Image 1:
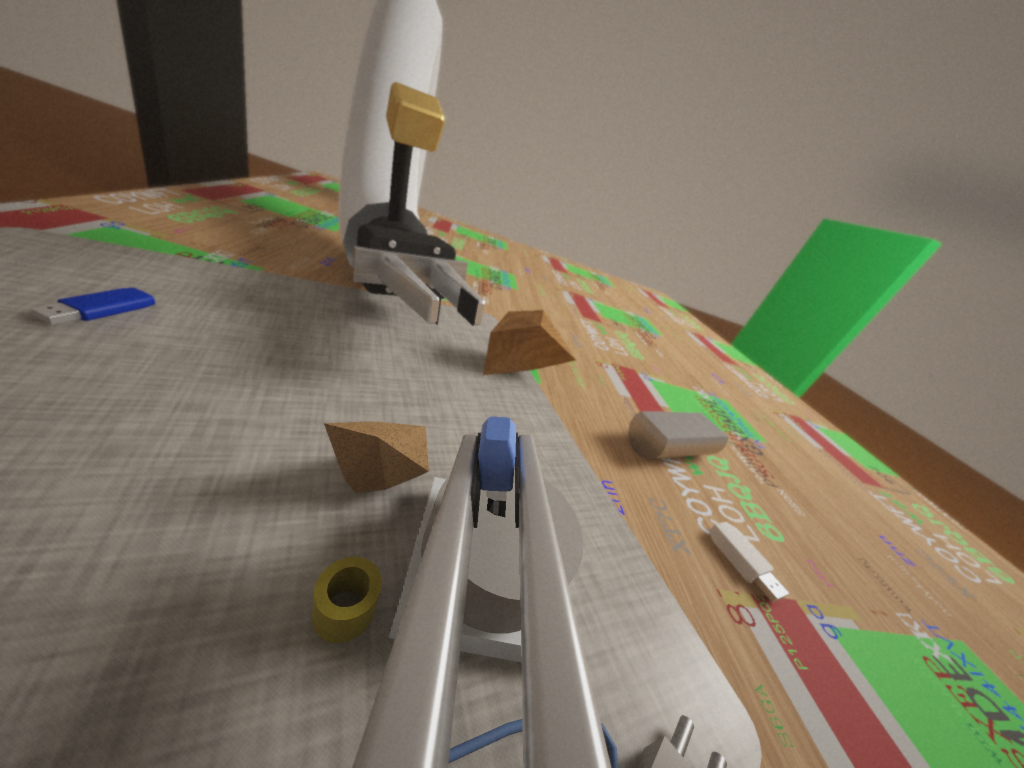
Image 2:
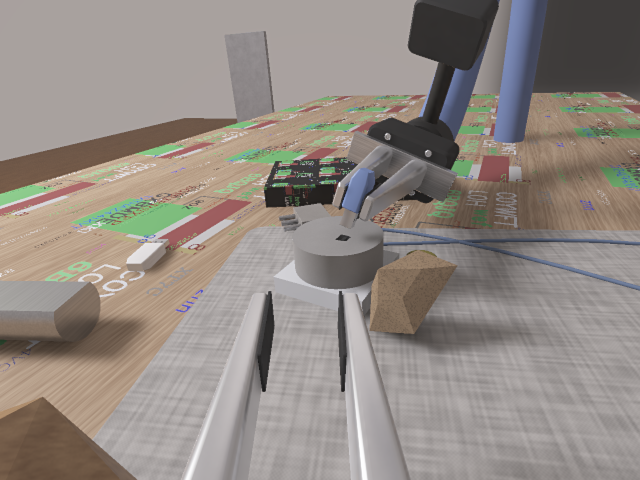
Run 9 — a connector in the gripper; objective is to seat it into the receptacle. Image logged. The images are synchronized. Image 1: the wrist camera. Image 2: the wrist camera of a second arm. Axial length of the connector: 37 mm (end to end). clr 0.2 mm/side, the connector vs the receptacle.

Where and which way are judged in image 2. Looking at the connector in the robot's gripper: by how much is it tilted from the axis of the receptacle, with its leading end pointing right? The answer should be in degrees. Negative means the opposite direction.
-20
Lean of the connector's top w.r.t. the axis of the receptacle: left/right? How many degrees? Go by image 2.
right, 20°
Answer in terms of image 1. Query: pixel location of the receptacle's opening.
[496, 506]
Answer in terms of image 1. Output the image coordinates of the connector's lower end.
[497, 490]
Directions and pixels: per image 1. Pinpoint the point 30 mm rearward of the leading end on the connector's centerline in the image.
[498, 441]
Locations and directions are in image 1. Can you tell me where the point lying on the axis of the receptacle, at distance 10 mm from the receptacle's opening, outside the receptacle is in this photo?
[504, 489]
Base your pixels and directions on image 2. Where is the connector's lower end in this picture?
[347, 225]
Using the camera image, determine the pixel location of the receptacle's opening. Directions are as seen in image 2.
[343, 238]
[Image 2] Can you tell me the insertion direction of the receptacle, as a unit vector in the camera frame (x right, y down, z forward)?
[0.06, 0.89, 0.45]
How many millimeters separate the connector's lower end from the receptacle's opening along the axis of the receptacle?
8.9 mm
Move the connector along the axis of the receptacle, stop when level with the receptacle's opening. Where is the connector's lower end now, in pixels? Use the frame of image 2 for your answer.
[347, 238]
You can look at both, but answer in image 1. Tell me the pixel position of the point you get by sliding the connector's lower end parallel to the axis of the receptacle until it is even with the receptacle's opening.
[490, 505]
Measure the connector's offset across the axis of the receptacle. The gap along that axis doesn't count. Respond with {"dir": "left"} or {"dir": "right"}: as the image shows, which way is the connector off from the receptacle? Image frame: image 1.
{"dir": "left"}
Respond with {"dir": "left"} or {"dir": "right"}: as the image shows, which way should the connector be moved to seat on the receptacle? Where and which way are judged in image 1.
{"dir": "right"}
